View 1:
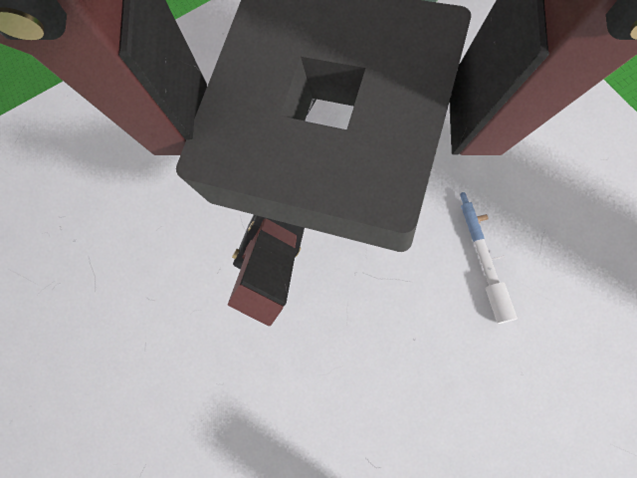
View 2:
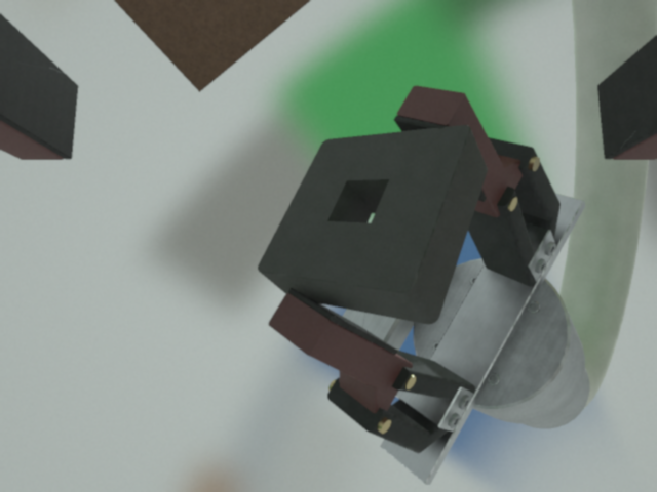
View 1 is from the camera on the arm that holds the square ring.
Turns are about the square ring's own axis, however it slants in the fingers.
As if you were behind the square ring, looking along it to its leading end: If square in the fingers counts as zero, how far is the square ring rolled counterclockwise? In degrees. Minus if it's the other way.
-17
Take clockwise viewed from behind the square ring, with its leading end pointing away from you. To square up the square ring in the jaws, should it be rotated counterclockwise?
yes
